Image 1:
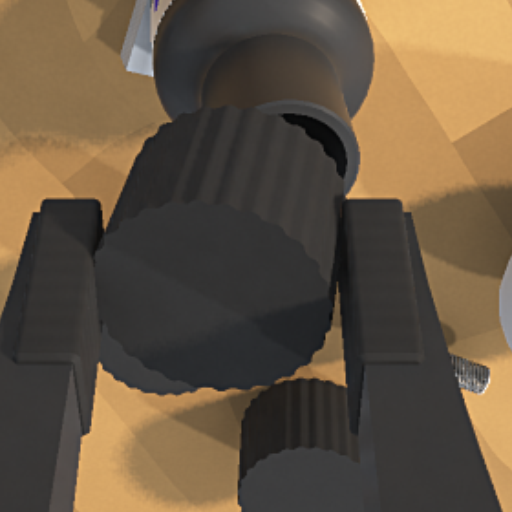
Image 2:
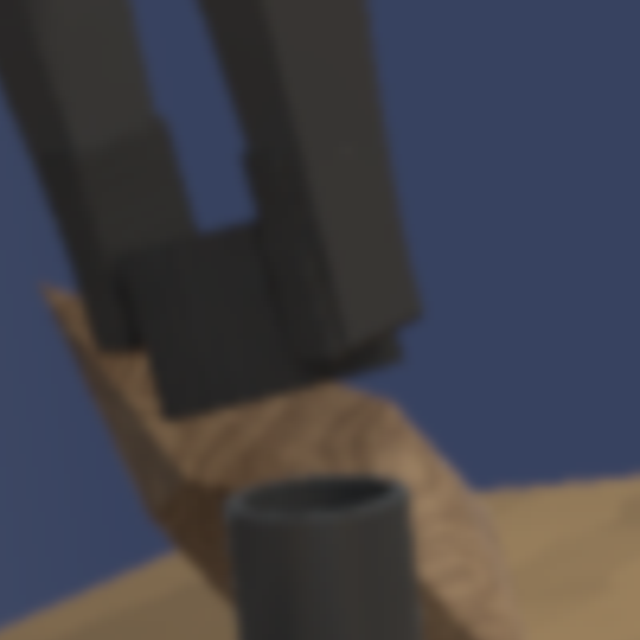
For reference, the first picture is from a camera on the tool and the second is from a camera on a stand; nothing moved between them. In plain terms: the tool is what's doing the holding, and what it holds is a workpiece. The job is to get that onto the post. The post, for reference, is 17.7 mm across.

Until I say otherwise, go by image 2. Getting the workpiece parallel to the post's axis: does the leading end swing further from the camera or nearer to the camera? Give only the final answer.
Further

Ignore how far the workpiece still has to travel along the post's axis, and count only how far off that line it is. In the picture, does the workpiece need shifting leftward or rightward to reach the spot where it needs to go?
It needs shifting rightward.

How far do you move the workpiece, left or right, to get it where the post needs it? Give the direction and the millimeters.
2.2 mm right

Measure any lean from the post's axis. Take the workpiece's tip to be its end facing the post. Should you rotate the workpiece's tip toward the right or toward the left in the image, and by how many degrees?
Toward the left, 10°

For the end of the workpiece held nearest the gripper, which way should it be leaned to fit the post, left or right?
right

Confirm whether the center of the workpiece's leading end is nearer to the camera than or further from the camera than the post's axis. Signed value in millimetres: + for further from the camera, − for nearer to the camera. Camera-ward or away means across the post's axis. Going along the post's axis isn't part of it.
+6.2

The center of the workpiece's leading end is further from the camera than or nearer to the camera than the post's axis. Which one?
Further
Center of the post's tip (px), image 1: (285, 167)
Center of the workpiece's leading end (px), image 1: (237, 198)
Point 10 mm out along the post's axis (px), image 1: (295, 218)
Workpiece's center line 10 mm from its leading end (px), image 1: (221, 257)
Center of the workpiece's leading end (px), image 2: (284, 392)
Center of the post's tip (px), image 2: (317, 494)
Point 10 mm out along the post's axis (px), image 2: (308, 391)
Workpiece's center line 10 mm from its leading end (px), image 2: (257, 290)
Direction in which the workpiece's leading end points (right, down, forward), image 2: [0.25, 0.97, 0.07]
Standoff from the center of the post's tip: 8.8 mm
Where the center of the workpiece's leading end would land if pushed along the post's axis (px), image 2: (292, 481)
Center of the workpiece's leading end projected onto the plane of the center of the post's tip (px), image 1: (231, 153)
